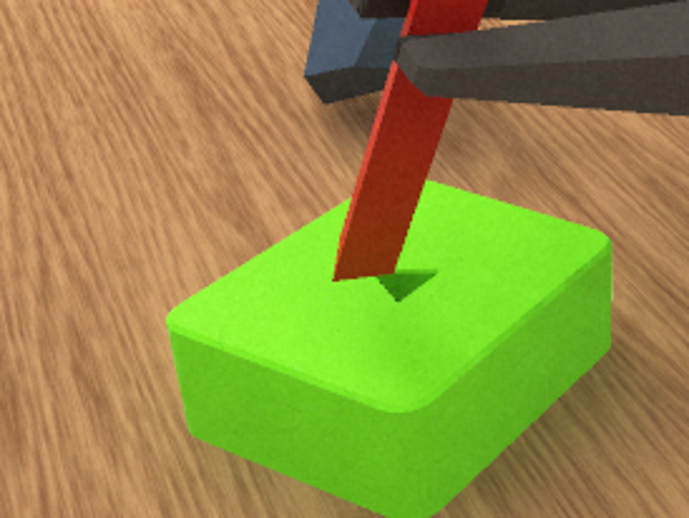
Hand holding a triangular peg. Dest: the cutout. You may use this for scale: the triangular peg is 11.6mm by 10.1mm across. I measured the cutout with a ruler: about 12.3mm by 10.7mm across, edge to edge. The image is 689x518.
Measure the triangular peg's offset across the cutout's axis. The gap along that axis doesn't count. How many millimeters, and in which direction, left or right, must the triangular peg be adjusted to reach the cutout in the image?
7.9 mm, right
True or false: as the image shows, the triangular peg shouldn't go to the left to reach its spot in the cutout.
True
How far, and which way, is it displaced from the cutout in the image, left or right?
7.9 mm left
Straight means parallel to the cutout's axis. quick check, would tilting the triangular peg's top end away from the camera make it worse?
no
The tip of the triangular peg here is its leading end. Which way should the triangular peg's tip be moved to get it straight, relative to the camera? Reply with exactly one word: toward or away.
toward
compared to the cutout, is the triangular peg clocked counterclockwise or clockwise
clockwise
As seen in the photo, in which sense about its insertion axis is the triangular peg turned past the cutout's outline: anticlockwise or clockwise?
clockwise
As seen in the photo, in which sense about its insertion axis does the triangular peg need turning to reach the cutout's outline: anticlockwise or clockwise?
anticlockwise
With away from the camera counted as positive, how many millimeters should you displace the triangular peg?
9.6 mm
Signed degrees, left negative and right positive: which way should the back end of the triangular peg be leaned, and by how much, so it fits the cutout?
-17.5°
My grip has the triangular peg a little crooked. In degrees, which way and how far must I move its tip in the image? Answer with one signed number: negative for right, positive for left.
-17.5°
